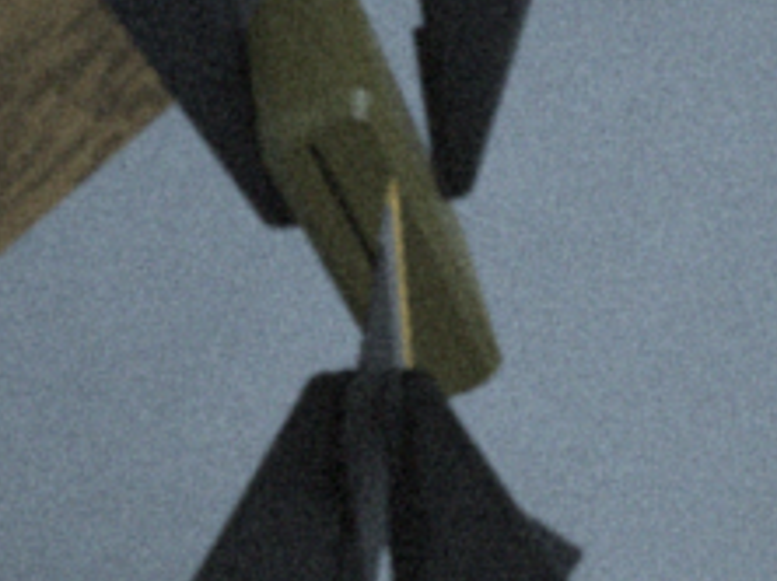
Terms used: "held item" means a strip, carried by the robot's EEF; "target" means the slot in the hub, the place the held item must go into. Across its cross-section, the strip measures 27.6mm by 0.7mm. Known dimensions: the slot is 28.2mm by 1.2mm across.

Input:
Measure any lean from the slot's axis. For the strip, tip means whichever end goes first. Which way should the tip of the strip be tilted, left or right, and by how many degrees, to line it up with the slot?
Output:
Left, 15 degrees
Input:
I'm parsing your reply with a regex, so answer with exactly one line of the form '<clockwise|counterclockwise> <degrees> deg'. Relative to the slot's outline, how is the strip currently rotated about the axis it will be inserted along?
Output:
clockwise 18 deg
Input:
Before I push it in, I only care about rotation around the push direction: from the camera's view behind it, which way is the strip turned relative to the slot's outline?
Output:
Clockwise
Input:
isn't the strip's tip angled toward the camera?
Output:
yes
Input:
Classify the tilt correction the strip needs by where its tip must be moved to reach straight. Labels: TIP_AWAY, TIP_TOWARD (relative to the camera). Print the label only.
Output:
TIP_AWAY
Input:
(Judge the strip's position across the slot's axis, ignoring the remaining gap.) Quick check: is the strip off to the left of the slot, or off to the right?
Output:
It's off to the right.
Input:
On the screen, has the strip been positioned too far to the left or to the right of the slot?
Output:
It has been positioned too far to the right.
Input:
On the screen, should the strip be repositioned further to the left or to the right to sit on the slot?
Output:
It should be repositioned further to the left.
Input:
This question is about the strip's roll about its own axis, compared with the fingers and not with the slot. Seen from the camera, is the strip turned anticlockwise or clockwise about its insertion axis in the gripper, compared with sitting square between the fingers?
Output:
Anticlockwise
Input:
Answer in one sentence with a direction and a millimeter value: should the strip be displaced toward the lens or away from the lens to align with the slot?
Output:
It should be displaced 4.1 mm away from the lens.
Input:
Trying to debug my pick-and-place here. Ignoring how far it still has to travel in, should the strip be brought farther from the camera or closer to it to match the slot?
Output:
Farther
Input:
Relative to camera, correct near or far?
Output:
Far
